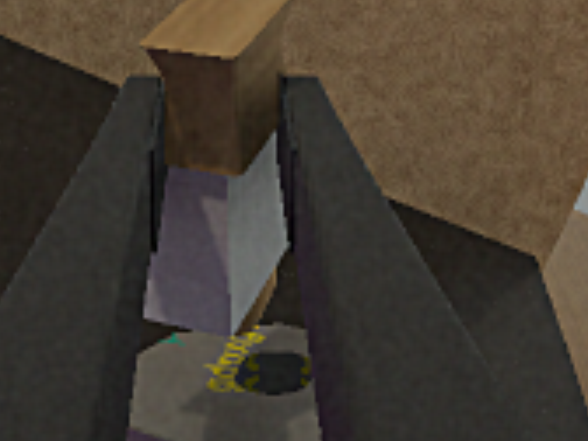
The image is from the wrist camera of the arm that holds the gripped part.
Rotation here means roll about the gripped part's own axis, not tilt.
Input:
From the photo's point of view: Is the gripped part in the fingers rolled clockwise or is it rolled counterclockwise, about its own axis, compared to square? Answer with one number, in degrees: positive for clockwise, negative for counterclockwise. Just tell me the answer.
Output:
22
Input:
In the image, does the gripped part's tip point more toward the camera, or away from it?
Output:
away
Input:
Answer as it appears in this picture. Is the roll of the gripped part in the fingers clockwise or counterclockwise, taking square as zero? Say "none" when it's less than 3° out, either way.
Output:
clockwise
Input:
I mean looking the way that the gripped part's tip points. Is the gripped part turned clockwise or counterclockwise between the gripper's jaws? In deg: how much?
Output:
clockwise, 22°
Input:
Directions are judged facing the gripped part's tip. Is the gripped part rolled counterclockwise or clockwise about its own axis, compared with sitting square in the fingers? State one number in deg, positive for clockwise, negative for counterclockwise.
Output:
-22
